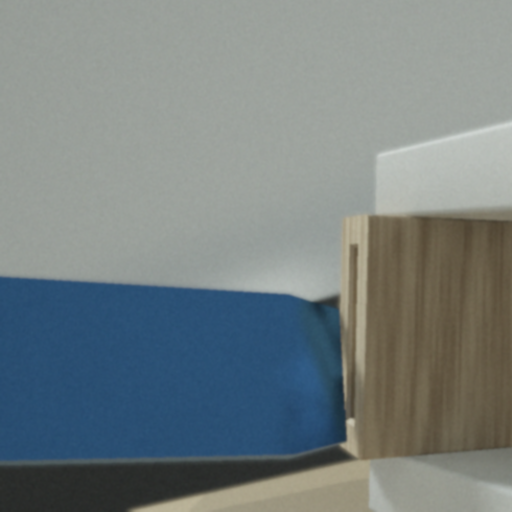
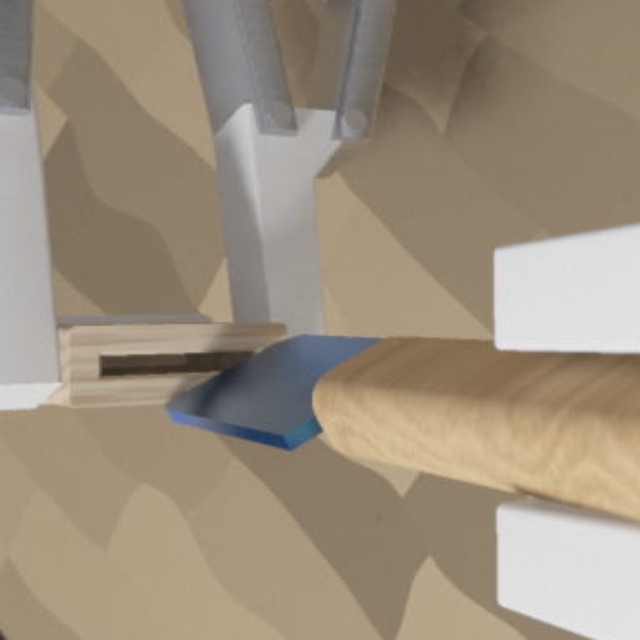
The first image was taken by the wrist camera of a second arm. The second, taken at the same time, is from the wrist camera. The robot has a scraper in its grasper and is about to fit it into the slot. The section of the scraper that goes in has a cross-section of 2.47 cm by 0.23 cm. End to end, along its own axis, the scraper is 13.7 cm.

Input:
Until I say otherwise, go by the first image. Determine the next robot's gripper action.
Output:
Swing the scraper's back end 3° down in the image, pivoting on its tip. Turn it 27° clockwise, as seen from its back end. Move the scraper 5.9 mm up in the image and 2.8 mm towards the camera. Then guide it straight in.
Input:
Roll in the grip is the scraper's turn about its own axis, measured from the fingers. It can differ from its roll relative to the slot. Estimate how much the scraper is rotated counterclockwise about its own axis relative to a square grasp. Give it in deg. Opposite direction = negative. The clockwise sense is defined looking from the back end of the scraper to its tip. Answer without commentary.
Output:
27
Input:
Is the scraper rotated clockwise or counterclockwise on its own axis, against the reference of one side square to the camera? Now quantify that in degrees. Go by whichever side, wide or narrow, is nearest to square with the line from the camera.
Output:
counterclockwise, 20°
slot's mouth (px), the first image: (351, 333)
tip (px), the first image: (342, 374)
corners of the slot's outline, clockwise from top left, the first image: (350, 247), (357, 247), (353, 422), (346, 418)
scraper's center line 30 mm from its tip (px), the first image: (127, 369)
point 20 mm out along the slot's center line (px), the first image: (212, 336)
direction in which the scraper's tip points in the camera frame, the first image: [0.90, 0.08, 0.42]
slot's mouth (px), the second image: (184, 363)
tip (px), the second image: (223, 374)
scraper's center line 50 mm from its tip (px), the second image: (339, 390)
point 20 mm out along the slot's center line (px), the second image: (230, 366)
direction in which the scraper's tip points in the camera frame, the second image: [-0.59, 0.01, 0.81]
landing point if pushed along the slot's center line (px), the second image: (222, 374)
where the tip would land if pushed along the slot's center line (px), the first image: (346, 373)
